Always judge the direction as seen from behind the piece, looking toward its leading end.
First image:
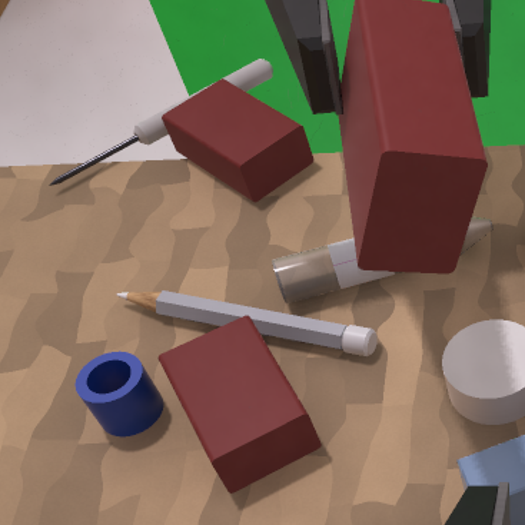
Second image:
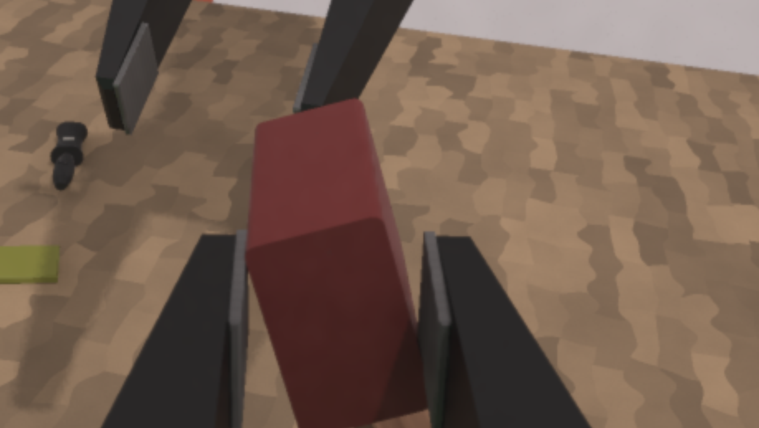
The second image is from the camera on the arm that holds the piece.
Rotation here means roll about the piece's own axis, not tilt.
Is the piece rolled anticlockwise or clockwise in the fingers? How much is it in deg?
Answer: Anticlockwise, 16 degrees
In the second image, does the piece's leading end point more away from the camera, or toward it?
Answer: Away
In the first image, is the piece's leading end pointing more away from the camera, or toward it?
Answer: Toward
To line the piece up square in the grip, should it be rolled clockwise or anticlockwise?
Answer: Clockwise
